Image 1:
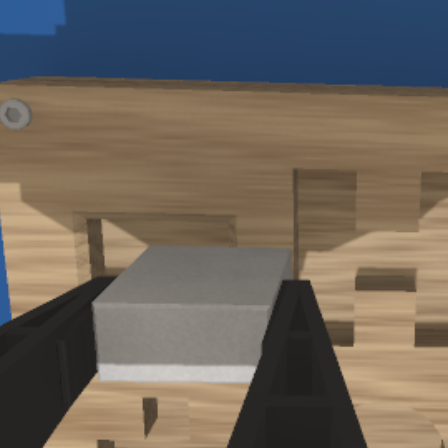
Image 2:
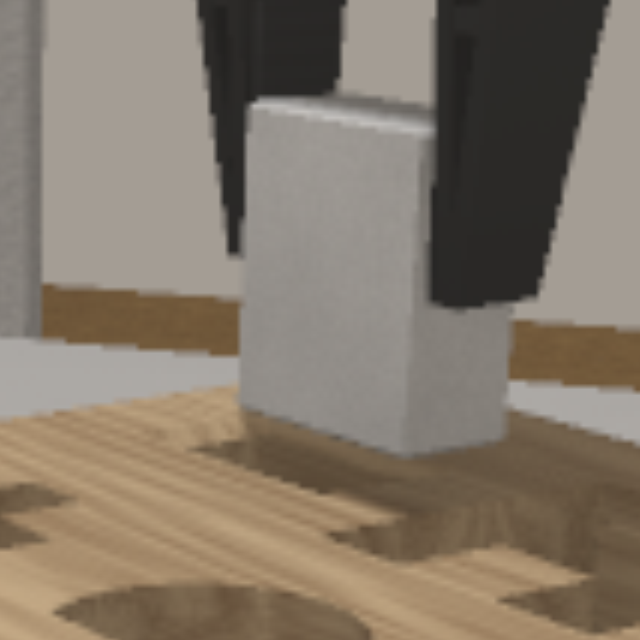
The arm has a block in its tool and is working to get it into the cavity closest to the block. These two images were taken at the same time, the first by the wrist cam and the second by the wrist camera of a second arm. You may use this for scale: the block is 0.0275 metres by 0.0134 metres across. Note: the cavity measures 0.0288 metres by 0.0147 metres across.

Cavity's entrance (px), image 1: x=156, y=257
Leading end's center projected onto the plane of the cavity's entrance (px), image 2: x=363, y=481
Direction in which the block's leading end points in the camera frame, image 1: [-0.04, -0.27, 0.96]
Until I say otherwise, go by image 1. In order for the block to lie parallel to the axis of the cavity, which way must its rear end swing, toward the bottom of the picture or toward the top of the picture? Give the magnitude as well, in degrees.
0 degrees
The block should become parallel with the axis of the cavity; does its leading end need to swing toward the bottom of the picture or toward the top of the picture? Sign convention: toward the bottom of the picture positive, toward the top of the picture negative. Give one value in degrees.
0
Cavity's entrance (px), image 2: x=294, y=451
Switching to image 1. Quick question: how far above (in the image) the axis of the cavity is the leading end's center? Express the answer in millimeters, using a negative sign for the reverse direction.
-3
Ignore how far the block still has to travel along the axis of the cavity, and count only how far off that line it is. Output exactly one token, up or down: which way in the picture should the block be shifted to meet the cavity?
up
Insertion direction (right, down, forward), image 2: [0.01, 0.93, 0.37]
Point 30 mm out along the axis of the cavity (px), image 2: x=306, y=175
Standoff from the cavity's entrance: 6 mm
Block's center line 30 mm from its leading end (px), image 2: x=381, y=134
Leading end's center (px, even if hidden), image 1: x=222, y=278
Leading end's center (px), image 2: x=366, y=425
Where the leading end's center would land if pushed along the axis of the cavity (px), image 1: x=228, y=268
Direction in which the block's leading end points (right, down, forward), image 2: [0.01, 0.93, 0.37]
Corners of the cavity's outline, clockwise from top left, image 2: x=165, y=434, x=268, y=417, x=431, y=469, x=324, y=488
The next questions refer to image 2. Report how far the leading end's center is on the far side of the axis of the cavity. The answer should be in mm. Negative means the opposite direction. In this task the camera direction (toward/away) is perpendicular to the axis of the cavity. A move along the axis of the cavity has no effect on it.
-12
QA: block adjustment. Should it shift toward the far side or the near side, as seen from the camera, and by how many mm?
Far side, 12 mm
